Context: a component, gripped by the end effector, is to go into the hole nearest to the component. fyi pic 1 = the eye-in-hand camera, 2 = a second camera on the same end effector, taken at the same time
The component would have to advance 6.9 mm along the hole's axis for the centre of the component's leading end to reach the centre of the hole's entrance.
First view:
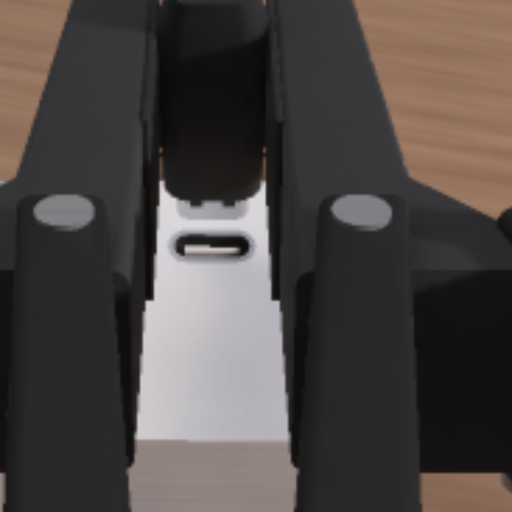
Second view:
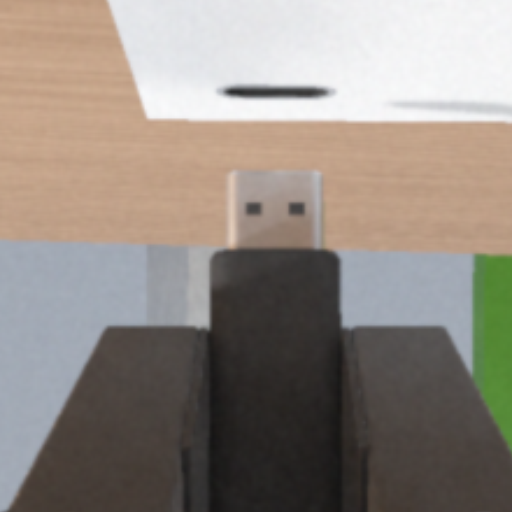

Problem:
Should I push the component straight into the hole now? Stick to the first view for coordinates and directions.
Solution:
Yes. It's lined up and straight, so push it straight in.
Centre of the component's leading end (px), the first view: [212, 211]
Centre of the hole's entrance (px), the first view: [212, 246]
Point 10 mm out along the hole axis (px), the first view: [212, 199]
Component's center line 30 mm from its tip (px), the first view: [212, 48]
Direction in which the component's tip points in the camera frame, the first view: [0.00, 0.63, 0.78]
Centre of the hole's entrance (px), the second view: [276, 91]
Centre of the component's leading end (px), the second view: [275, 173]
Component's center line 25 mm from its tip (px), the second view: [275, 466]
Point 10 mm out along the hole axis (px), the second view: [275, 208]
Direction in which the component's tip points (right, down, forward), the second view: [0.00, -1.00, 0.06]
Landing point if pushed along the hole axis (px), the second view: [275, 93]
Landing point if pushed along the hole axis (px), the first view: [212, 243]
